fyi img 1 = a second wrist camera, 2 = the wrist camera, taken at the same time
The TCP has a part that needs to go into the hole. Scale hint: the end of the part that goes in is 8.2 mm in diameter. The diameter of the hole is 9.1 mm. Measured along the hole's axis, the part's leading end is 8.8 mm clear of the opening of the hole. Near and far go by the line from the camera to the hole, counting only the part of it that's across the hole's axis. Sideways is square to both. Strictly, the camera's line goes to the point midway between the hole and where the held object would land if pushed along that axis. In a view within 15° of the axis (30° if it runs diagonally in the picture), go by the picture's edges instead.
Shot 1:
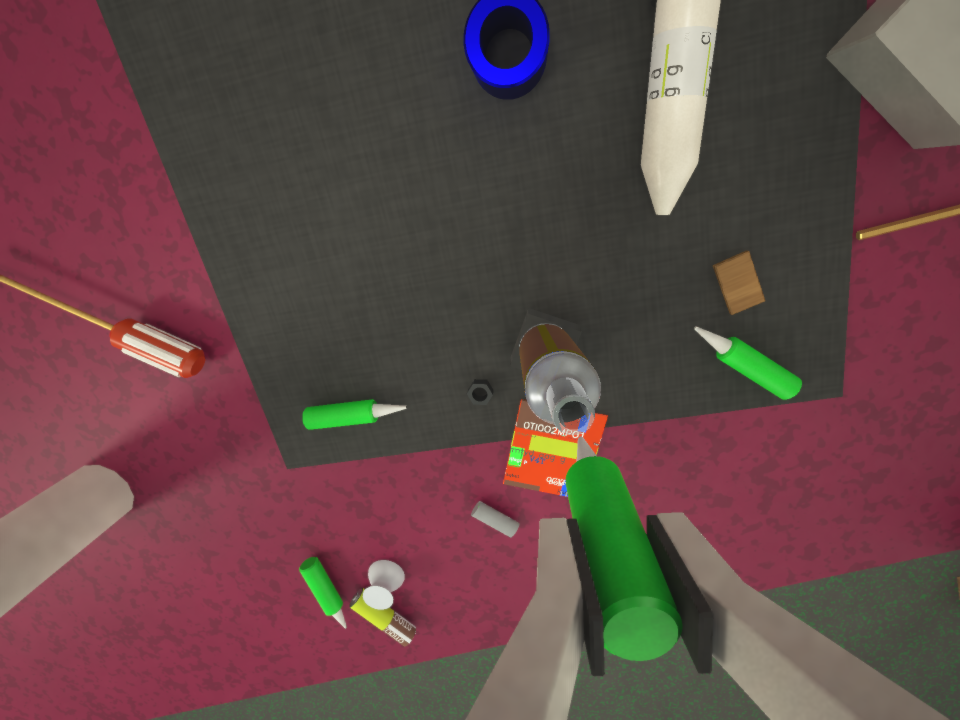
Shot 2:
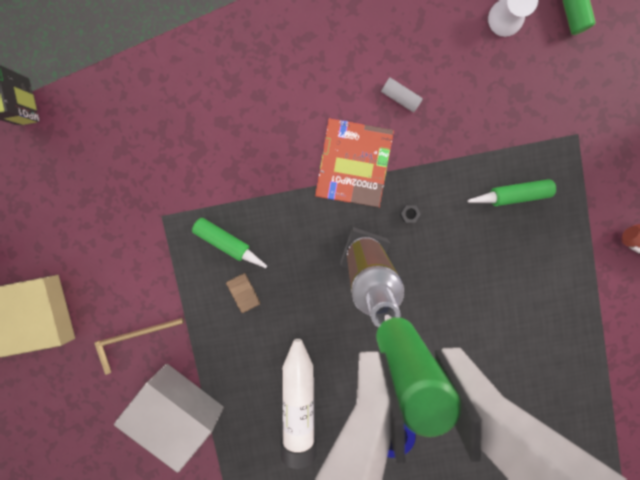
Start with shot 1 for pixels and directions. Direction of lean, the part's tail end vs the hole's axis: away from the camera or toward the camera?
Away
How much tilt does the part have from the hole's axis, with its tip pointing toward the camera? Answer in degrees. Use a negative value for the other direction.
6
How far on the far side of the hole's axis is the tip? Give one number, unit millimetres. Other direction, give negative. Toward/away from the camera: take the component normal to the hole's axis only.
3.9
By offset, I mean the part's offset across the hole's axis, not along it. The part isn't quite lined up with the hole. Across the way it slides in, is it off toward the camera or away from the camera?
away
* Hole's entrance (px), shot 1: [573, 415]
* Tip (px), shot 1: [580, 439]
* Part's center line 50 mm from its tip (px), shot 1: [622, 575]
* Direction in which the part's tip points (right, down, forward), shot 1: [0.05, -0.34, 0.94]
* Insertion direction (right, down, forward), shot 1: [0.05, -0.22, 0.97]
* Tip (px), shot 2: [387, 316]
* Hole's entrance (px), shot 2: [385, 315]
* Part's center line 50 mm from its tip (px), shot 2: [417, 382]
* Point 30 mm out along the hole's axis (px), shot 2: [398, 354]
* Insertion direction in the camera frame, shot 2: [0.05, -0.22, 0.97]
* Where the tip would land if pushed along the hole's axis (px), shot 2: [383, 307]
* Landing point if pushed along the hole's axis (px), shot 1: [576, 427]
